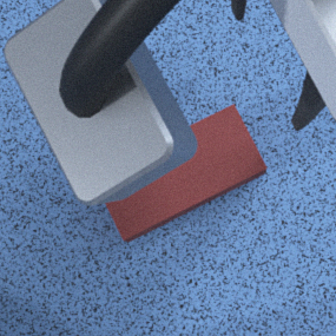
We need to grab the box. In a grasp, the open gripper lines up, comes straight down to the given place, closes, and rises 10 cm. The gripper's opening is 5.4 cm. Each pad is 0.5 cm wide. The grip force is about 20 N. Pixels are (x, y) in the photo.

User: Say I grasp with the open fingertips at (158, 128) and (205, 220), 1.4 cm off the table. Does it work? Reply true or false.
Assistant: true
